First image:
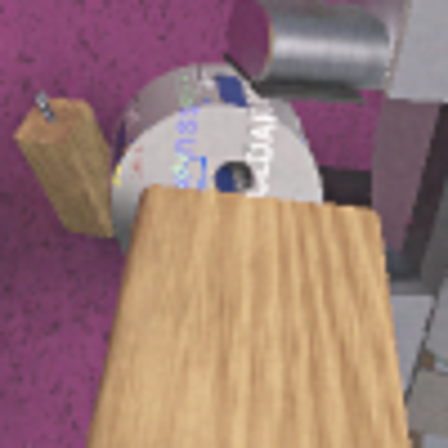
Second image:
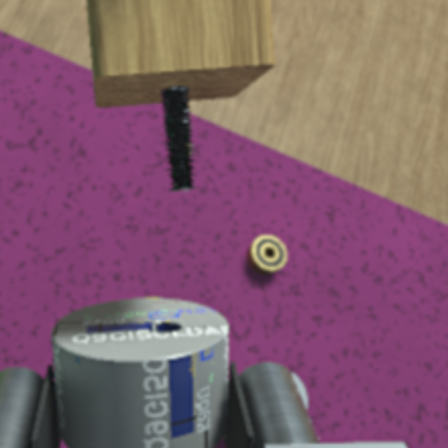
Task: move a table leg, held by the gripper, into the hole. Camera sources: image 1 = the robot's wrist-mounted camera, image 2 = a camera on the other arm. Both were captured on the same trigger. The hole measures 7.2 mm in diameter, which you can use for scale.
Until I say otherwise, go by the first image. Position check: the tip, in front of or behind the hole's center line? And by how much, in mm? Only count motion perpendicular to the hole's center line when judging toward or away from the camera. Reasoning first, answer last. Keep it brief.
The first image: tip at (250, 229), hole at (233, 180)
The second image: tip at (183, 190), hole at (164, 326)
Let g be the gap along the axis, d the offset away from the first image's camera, and s the offset to the right in the first image
s ≈ 1.0 mm
In the first image it looks 7.8 mm out along the axis: 0.42 g + 0.91 d - 0.01 s = 7.8
In the second image it looks 26.9 mm out along the axis: 0.94 g - 0.14 d - 0.32 s = 26.9
Solving: g = 28.3 mm, d = -4.5 mm
So: 4.5 mm in front
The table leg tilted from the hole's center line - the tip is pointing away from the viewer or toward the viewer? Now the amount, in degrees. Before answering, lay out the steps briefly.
Tip at (250, 229)
30 mm back along its center line: (245, 340)
If it were straight, that would be at (274, 334)
The difference has a component of 1.0 px away from the viewer
At about 6.64 px/mm, that's 1.0 / 6.64 = 0.2 mm
Its back end leans asin(0.2 / 30) = 0° that way
So: 0°
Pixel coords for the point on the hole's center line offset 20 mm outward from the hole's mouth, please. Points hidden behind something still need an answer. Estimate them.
(244, 232)
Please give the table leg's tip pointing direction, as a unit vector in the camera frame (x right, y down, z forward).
[0.04, -0.47, 0.88]
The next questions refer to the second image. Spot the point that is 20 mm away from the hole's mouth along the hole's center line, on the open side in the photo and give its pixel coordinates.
(161, 232)
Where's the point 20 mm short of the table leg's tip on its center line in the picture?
(174, 88)
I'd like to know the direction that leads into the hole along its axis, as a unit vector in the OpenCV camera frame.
[0.03, 0.98, 0.20]
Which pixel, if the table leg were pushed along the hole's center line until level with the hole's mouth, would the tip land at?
(185, 324)
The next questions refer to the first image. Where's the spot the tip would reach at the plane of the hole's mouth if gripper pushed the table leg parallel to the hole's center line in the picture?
(233, 156)
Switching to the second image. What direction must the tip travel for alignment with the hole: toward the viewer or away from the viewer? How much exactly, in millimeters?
1.0 mm toward
